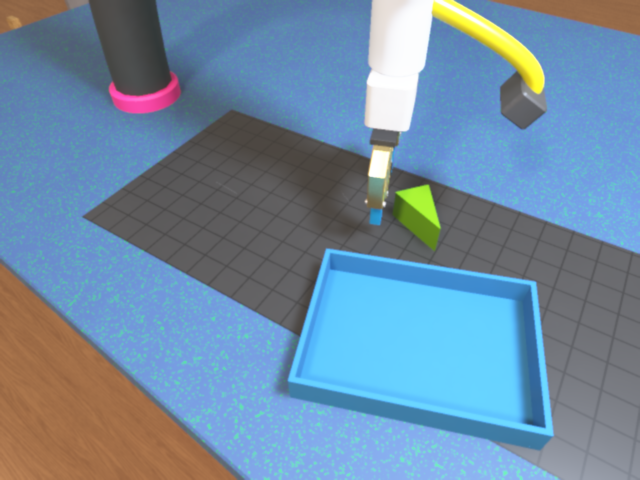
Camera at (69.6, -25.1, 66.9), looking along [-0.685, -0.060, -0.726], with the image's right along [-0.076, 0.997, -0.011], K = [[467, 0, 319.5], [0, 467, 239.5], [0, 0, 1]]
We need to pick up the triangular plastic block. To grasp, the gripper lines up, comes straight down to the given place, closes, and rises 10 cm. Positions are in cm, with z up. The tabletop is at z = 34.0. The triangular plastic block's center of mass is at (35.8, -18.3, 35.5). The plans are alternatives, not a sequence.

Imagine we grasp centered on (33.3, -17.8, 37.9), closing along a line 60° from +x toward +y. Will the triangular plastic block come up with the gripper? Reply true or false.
false

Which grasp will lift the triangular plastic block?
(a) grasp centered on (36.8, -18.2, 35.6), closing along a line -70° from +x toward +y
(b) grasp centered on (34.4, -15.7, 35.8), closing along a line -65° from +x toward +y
(a)
